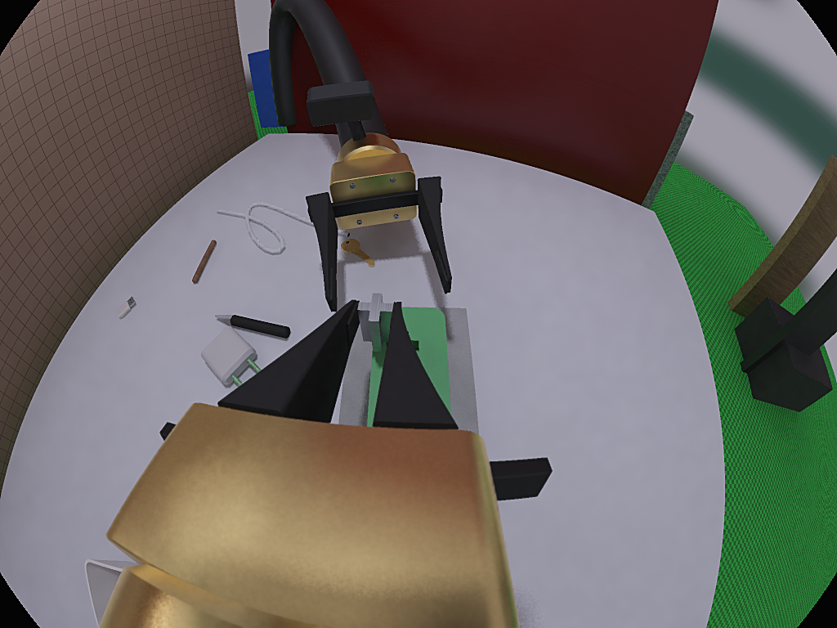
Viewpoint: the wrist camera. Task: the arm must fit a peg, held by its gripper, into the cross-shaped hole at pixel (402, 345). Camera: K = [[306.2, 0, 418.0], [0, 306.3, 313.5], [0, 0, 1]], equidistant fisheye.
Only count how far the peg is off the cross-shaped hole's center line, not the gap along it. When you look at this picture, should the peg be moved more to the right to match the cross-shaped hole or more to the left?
right
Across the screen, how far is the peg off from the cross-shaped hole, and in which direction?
14.5 mm to the left
